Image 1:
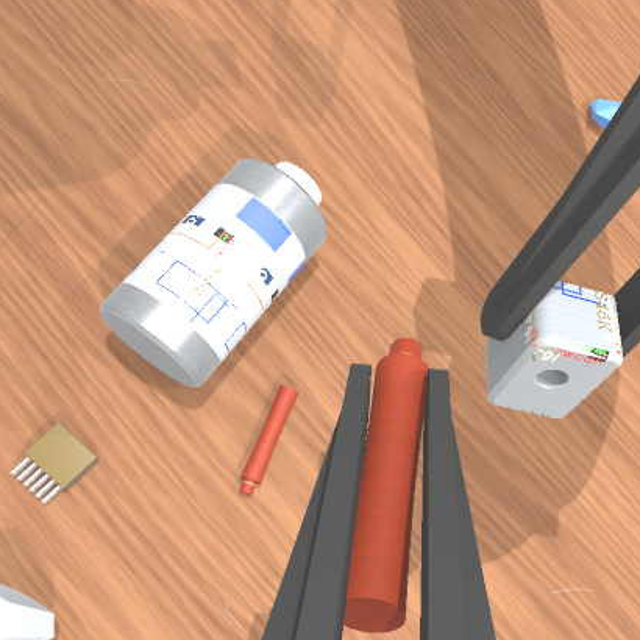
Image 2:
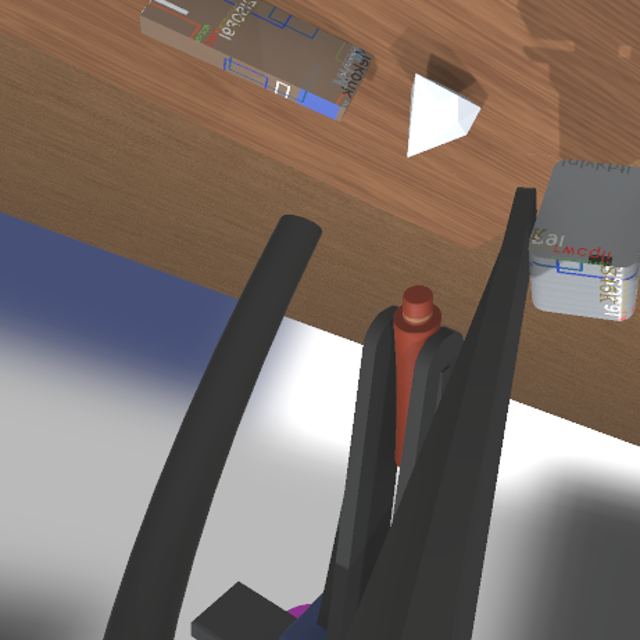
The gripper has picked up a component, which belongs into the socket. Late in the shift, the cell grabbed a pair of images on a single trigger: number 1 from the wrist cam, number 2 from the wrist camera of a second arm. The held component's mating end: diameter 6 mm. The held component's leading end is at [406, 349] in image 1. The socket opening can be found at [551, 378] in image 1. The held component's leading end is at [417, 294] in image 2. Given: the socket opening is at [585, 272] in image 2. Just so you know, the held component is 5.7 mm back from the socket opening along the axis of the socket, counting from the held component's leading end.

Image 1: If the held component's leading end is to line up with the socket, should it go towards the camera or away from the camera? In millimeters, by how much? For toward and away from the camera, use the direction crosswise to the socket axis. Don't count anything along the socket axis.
Away, 19.5 mm
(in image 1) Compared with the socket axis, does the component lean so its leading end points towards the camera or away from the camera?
Away
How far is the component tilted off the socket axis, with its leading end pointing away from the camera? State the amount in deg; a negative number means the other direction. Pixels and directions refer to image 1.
12
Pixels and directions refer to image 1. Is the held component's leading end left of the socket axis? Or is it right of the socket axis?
Left
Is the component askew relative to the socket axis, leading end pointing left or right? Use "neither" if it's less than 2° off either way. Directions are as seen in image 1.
neither
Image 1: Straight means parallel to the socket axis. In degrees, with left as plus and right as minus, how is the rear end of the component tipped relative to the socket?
+2°
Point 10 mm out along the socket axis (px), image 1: [554, 421]
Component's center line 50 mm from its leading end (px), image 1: [370, 605]
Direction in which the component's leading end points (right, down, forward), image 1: [0.08, -0.68, 0.73]
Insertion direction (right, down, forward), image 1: [0.04, -0.82, 0.57]
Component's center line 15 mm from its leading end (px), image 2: [417, 346]
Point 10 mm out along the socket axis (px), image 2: [585, 303]
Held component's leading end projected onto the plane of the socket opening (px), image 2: [413, 276]
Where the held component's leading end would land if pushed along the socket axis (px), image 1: [407, 323]
